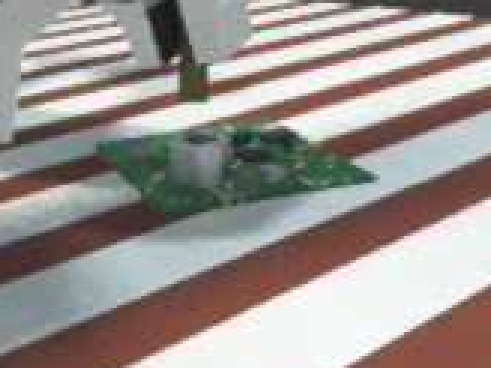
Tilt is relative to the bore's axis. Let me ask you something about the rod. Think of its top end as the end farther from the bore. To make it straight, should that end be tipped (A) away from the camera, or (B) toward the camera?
B
